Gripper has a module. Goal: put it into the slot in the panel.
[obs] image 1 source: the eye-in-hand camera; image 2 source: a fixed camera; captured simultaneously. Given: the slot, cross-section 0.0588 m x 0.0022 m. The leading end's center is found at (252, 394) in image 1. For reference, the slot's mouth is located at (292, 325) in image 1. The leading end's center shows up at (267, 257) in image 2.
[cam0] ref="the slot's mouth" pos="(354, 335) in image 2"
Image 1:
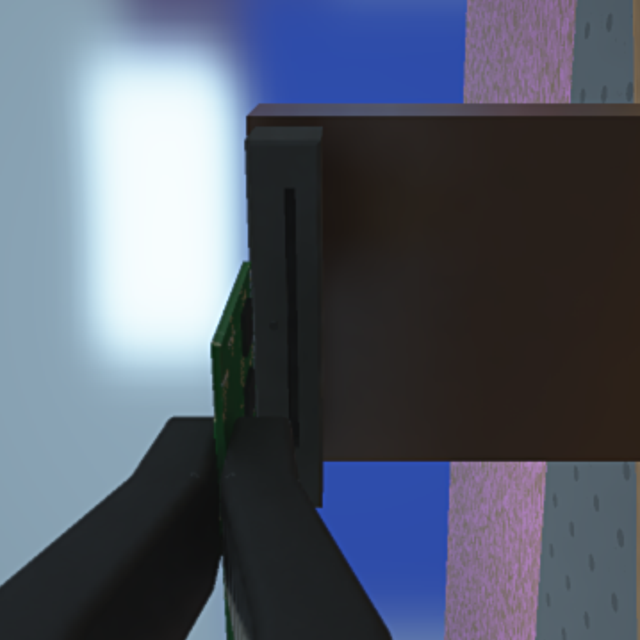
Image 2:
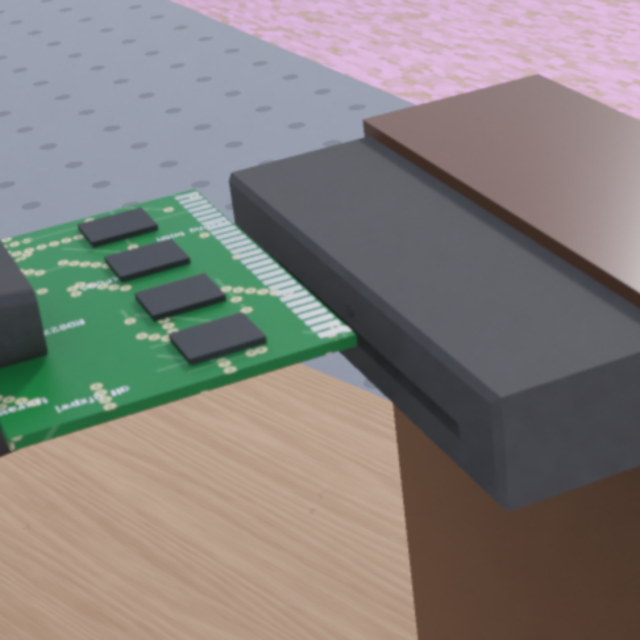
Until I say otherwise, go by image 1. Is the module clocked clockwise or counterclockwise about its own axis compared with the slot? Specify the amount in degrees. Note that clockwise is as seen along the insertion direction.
0°
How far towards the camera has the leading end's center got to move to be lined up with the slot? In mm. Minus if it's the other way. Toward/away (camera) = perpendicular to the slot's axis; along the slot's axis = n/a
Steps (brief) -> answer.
Image 1: leading end at (252, 394), slot at (292, 325)
Image 2: leading end at (267, 257), slot at (354, 335)
Let g be the gap along the axis, d the offset away from image 1's camera, and s the offset to the right in image 1
s ≈ -5.7 mm
In image 1 it looks 15.4 mm out along the axis: 0.36 g + 0.93 d + 0.04 s = 15.4
In image 2 it looks 8.2 mm out along the axis: 0.94 g + 0.25 d + 0.21 s = 8.2
Solving: g = 6.2 mm, d = 14.4 mm
=> 14.4
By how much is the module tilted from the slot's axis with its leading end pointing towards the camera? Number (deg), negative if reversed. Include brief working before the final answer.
Leading end at (252, 394)
10 mm back along its center line: (247, 416)
If it were straight, that would be at (247, 416)
The difference has a component of 0.0 px farther from the camera
At about 4.52 px/mm, that's 0.0 / 4.52 = 0.0 mm
Its back end leans asin(0.0 / 10) = 0° that way
=> 0
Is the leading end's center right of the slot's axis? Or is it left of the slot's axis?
Left
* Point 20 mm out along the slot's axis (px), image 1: (286, 363)
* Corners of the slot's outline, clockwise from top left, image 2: (271, 254), (457, 422), (458, 438), (273, 267)
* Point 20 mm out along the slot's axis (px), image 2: (214, 378)
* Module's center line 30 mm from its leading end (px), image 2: (57, 317)
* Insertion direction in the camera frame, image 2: [0.92, -0.26, 0.30]
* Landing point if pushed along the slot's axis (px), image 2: (308, 246)
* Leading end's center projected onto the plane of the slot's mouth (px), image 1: (254, 381)
